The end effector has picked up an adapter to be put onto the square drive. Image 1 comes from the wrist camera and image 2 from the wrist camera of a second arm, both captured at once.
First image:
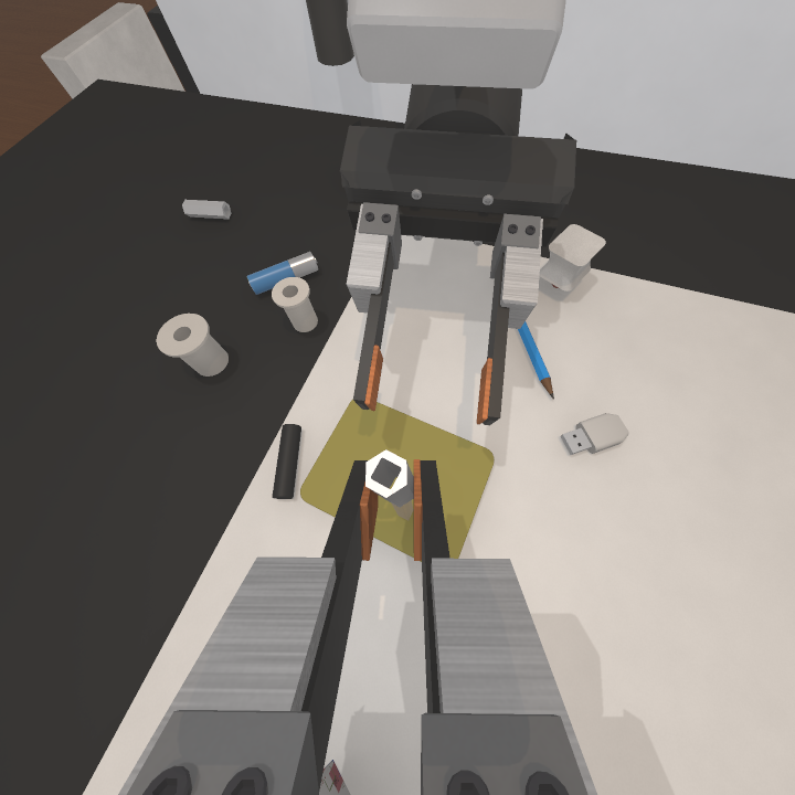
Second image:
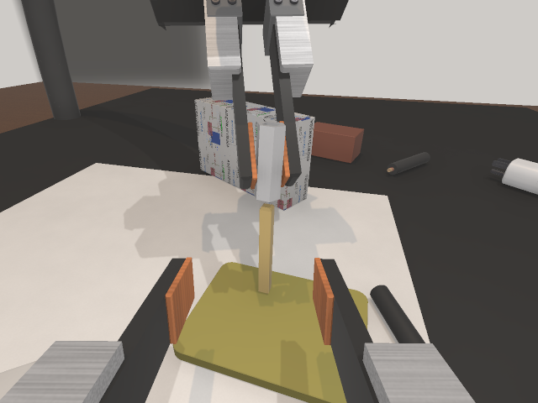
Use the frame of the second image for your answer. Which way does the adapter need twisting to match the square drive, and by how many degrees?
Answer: Counterclockwise, 3°
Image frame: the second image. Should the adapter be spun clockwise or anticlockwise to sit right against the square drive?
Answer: anticlockwise
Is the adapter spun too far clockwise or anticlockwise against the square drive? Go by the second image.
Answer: clockwise
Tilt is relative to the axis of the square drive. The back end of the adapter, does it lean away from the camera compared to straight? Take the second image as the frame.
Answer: Yes
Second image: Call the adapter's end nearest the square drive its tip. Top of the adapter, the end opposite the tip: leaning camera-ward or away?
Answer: Away
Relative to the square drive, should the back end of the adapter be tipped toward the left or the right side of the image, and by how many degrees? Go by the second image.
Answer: Toward the left side, 2 degrees
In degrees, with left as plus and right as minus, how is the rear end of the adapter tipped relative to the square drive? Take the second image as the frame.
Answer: -2°
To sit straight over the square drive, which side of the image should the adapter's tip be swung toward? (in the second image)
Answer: Right
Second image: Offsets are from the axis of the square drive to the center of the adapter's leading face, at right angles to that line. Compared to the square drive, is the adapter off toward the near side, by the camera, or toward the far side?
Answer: Toward the near side, 1.2 mm.
